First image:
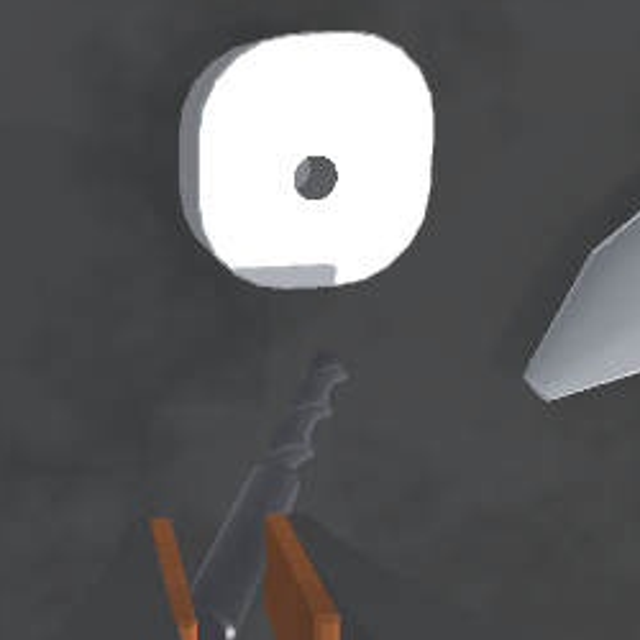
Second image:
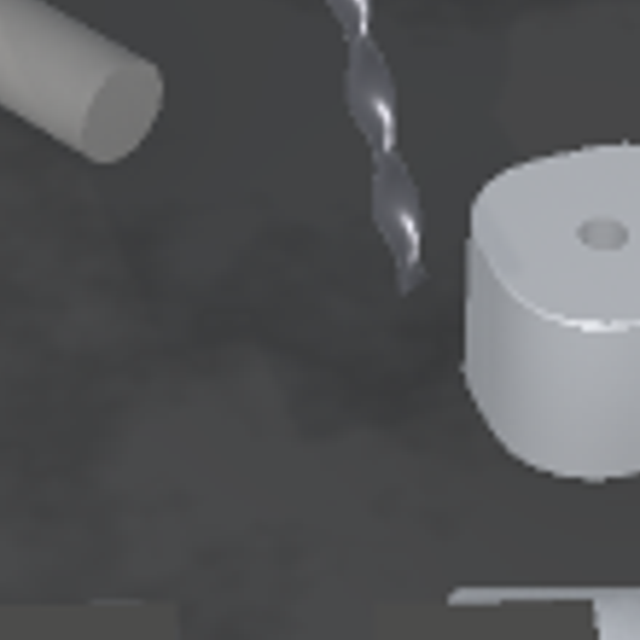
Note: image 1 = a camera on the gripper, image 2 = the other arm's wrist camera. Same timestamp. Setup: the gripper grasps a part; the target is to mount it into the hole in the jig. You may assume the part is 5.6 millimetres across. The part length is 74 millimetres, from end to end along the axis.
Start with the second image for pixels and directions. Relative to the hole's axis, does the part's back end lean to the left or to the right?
Left
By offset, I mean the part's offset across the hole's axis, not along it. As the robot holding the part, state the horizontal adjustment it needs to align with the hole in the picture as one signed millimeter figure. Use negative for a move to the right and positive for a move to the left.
-22.2 mm
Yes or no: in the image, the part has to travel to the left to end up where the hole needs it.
No
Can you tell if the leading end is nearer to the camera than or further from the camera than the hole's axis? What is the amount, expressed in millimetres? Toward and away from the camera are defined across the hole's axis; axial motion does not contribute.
12.9 mm nearer
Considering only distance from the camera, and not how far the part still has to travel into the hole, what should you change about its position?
Move it farther from the camera
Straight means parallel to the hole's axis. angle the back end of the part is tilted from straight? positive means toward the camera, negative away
-17°
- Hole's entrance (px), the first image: (315, 178)
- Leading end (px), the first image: (330, 365)
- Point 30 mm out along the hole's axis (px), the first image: (371, 195)
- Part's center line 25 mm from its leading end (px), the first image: (299, 430)
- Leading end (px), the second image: (412, 282)
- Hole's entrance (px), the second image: (603, 234)
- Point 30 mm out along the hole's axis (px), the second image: (619, 33)
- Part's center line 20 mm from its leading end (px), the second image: (377, 124)
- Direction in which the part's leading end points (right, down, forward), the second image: [0.21, 0.95, 0.24]
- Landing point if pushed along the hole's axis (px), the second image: (411, 293)
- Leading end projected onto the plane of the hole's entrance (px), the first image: (328, 362)
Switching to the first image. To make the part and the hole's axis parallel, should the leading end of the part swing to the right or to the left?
Left
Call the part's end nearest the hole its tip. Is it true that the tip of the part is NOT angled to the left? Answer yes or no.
yes
